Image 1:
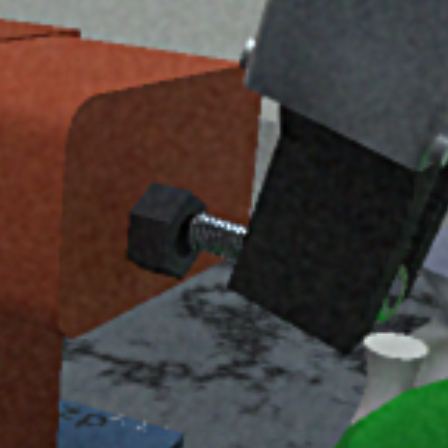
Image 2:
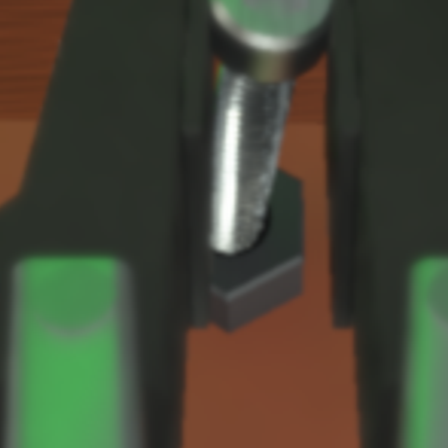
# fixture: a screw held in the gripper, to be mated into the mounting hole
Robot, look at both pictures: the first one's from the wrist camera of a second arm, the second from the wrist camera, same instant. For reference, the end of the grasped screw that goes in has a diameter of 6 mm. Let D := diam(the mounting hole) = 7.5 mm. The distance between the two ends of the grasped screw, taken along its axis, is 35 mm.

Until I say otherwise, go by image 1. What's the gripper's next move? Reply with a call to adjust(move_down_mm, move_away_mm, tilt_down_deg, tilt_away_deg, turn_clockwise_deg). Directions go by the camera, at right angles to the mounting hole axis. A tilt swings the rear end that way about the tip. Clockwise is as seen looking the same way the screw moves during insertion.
adjust(1.3, 0.3, -3, 6, 0)
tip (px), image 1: (198, 230)
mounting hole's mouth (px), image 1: (187, 236)
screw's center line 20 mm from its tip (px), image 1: (305, 264)
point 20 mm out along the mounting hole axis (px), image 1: (300, 264)
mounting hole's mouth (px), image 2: (230, 217)
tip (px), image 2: (227, 222)
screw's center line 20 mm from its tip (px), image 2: (252, 101)
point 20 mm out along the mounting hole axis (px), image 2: (225, 102)
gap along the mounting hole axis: 1.7 mm
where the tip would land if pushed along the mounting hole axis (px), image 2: (228, 231)
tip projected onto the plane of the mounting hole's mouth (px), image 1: (188, 228)
